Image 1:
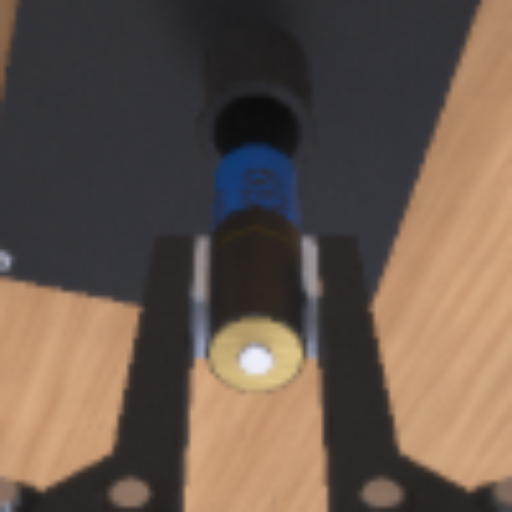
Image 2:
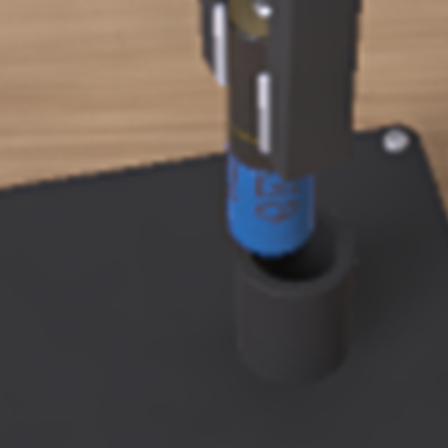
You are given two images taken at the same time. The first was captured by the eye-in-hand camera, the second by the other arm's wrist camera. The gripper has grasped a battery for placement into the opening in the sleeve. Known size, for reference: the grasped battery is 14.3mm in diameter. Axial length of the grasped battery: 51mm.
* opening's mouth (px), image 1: x=256, y=133
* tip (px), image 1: x=256, y=180
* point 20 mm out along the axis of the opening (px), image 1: x=256, y=189
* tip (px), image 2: x=271, y=222
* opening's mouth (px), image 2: x=294, y=247
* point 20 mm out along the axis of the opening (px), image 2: x=295, y=171
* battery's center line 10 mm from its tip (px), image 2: x=271, y=183
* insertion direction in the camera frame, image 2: [0.04, 0.63, 0.78]
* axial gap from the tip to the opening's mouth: 9 mm
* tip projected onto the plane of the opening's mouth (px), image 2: x=271, y=256
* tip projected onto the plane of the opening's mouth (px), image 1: x=256, y=155
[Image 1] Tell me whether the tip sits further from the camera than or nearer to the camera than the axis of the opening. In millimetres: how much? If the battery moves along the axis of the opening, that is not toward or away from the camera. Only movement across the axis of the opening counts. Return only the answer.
further, 4 mm
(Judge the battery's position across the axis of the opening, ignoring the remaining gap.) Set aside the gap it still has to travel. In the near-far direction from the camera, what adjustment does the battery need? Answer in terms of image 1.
Move it nearer the camera.
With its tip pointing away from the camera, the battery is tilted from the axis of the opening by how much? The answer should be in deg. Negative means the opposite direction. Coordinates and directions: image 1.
0
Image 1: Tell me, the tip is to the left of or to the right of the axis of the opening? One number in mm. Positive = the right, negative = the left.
0
